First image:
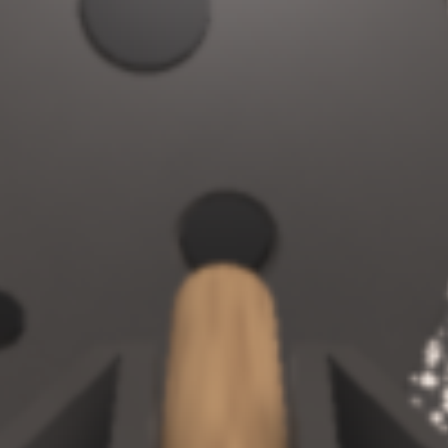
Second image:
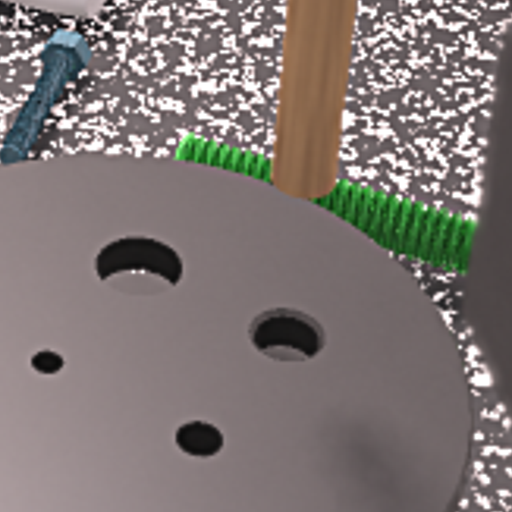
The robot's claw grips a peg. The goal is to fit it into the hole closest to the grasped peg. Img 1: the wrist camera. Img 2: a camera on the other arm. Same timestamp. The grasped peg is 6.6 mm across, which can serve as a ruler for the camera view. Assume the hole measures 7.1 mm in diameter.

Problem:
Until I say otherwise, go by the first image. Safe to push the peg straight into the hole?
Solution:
Yes. It's lined up and straight, so guide it straight in.
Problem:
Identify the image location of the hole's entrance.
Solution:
(225, 243)
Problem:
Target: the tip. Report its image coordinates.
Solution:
(223, 314)
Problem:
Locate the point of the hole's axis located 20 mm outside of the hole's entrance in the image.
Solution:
(226, 304)
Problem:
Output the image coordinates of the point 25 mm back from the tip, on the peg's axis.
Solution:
(223, 422)
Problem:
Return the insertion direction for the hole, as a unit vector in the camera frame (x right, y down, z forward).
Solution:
[0.00, -0.22, 0.98]
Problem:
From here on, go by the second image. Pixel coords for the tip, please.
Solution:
(303, 178)
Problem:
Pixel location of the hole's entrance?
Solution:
(287, 334)
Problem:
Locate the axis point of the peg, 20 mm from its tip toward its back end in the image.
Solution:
(319, 22)
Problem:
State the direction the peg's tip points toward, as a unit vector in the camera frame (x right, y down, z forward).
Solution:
[0.05, 0.83, 0.56]
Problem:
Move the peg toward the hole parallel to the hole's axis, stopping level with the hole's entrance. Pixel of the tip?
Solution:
(286, 335)
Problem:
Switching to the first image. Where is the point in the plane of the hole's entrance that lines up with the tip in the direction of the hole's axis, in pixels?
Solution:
(223, 244)
